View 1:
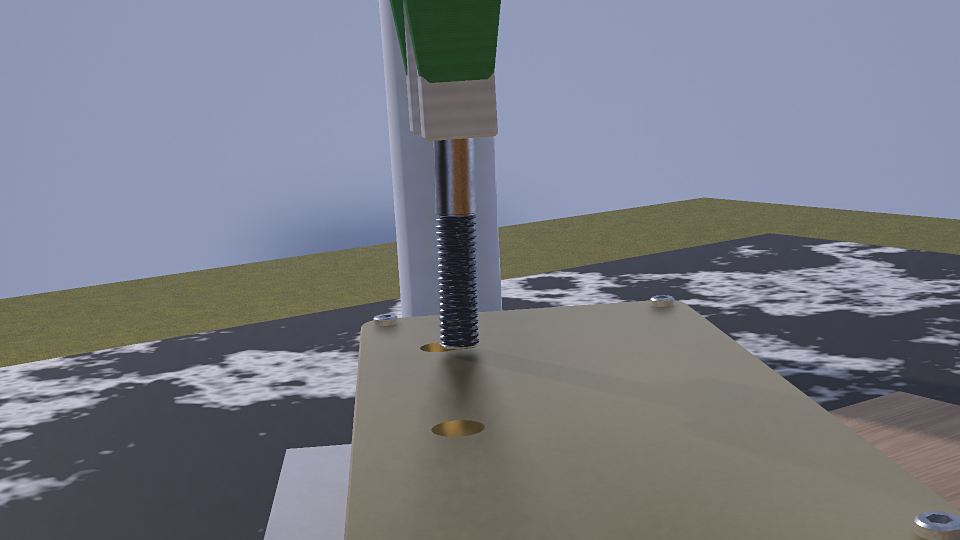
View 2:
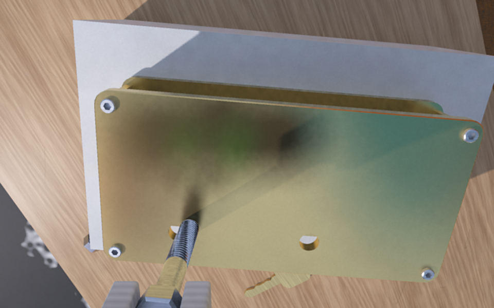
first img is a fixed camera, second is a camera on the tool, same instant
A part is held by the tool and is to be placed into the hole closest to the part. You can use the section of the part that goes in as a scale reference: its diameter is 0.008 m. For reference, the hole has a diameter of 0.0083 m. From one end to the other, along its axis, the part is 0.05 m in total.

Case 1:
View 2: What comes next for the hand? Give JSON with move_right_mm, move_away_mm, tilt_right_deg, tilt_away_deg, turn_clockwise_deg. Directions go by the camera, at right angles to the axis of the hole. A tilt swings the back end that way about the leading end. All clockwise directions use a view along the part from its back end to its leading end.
{"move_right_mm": -3.8, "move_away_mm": 4.5, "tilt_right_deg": 2, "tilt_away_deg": 1, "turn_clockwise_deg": 0}
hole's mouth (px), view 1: [440, 347]
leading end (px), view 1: [459, 345]
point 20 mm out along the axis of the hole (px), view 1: [434, 248]
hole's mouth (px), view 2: [178, 232]
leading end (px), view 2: [189, 227]
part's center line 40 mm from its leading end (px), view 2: [165, 294]
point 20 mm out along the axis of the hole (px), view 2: [168, 263]
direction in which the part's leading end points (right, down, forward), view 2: [0.03, -0.32, 0.95]
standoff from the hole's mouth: 0.12 cm
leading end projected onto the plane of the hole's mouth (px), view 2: [190, 226]
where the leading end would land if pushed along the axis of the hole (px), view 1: [459, 351]

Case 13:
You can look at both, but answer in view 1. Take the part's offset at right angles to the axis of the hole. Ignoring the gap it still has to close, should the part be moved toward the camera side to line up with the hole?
No

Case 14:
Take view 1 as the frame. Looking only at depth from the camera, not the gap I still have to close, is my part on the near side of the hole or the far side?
It's on the near side.
